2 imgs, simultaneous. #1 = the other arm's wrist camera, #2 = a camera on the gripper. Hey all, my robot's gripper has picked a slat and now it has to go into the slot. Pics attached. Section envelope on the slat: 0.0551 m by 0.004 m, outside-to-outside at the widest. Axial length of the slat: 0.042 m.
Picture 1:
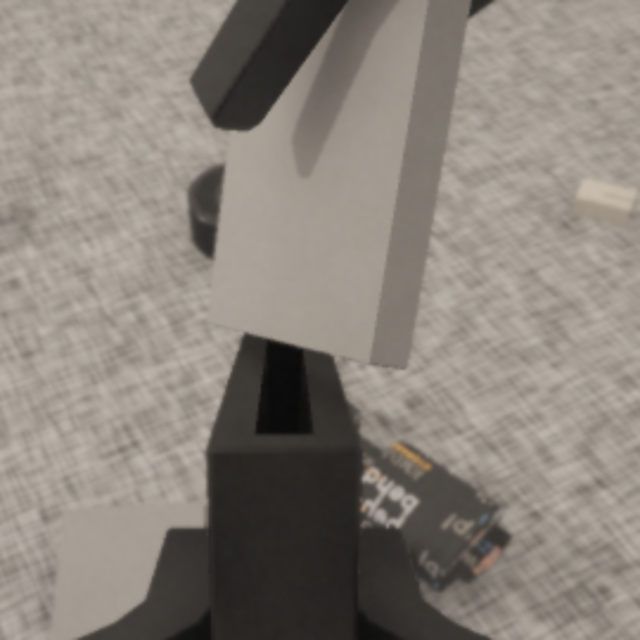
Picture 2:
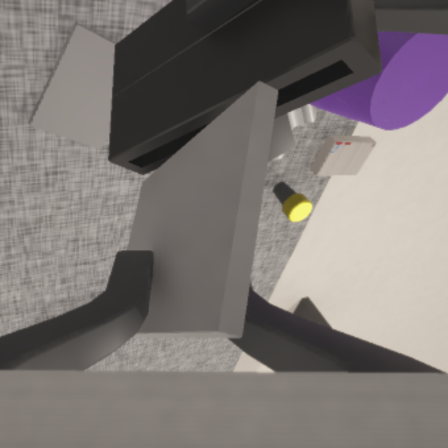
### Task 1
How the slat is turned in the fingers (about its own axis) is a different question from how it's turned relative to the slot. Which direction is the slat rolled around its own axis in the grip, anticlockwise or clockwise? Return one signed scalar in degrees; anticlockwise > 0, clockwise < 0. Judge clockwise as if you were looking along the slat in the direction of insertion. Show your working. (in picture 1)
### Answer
Across its leading end, its midline runs from [267, 338] to [297, 342]
Square in the fingers, that would run from [270, 339] to [293, 341]
So it's rolled about 26° clockwise
Answer: -26
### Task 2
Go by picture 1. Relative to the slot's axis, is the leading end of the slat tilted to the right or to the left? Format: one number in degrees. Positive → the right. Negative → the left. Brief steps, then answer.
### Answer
Leading end at [282, 340]
30 mm back along its center line: [319, 75]
If it were straight, that would be at [282, 66]
The difference has a component of 38.2 px to the right
At about 8.97 px/mm, that's 38.2 / 8.97 = 4.3 mm
Its back end leans asin(4.3 / 30) = 8° that way, so its leading end points to the left
Answer: -8
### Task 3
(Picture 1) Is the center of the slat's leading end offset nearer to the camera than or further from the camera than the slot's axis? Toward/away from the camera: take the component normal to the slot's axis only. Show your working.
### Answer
Picture 1: leading end at [282, 340], slot at [284, 369]
Picture 2: leading end at [194, 146], slot at [220, 125]
Let g be the gap along the axis, d the offset away from picture 1's camera, and s the offset to the right in picture 1
s ≈ -0.2 mm
In picture 1 it looks 3.4 mm out along the axis: 0.98 g + 0.19 d = 3.4
In picture 2 it looks -5.8 mm across the axis (right is positive): -0.78 d - 0.63 s = -5.8
Solving: g = 2.0 mm, d = 7.6 mm
Answer: Further
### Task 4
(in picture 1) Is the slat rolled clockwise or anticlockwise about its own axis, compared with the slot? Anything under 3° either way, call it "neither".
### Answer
Anticlockwise
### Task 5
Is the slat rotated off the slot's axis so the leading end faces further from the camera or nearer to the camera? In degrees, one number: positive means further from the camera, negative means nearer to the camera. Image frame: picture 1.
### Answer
-7
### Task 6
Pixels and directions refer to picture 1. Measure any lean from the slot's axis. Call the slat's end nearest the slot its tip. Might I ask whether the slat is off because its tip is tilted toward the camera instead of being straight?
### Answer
Yes
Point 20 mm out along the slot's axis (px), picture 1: [284, 180]
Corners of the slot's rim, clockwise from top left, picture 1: [268, 332], [300, 332], [314, 435], [254, 435]
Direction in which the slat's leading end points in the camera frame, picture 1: [-0.14, 0.97, 0.20]
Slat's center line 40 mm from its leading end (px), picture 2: [158, 324]
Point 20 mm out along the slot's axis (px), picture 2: [222, 214]
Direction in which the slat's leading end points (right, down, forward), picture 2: [0.19, -0.94, 0.30]
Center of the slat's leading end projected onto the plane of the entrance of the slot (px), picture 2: [194, 138]
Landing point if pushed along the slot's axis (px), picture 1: [282, 357]
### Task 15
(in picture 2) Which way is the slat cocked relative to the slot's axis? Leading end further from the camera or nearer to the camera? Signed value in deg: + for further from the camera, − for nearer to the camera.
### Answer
2
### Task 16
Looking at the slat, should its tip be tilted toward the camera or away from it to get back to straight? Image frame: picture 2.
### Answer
toward
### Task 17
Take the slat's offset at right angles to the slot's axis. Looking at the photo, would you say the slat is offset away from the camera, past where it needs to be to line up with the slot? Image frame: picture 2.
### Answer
Yes
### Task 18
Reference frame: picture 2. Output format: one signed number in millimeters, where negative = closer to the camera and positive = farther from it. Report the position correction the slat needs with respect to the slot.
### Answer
-5.1
